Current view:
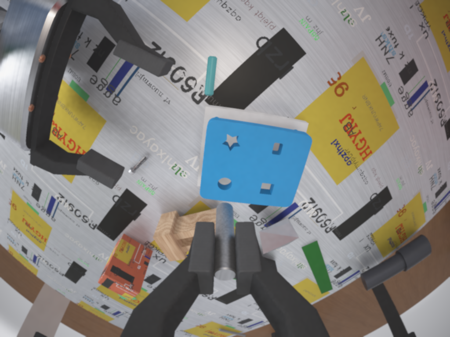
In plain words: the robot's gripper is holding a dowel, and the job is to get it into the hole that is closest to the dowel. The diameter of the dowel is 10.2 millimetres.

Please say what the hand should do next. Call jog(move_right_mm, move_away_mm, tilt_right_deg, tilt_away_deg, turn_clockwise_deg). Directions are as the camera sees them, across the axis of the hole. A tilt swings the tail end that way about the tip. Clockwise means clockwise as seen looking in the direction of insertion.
jog(0.0, 0.0, 0, 0, 0)
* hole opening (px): (224,184)
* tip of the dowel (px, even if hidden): (224,208)
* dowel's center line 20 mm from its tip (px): (224,231)
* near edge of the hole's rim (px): (224,177)
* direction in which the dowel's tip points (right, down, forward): [0.00, -0.45, 0.89]
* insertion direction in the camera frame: [0.00, -0.45, 0.89]
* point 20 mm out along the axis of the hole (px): (224,199)
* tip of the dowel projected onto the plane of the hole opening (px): (224,184)
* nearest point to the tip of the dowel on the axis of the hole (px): (224,208)
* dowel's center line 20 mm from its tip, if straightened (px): (224,231)
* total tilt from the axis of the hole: 0.3°
